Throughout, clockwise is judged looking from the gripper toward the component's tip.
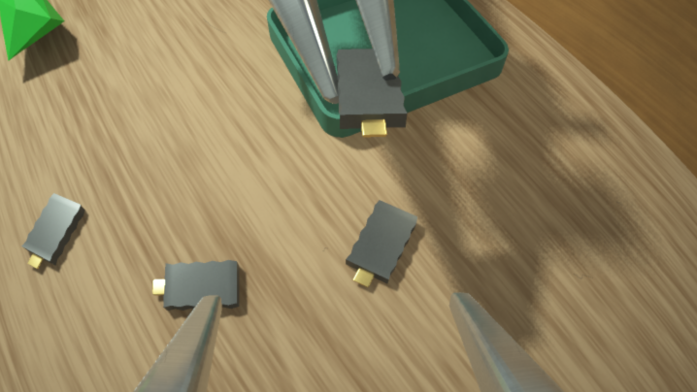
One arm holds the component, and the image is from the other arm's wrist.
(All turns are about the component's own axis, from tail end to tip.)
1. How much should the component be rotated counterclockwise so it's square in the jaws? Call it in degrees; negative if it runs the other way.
-28
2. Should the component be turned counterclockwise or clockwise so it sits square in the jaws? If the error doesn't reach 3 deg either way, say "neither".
Clockwise
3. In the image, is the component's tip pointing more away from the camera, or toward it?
Toward
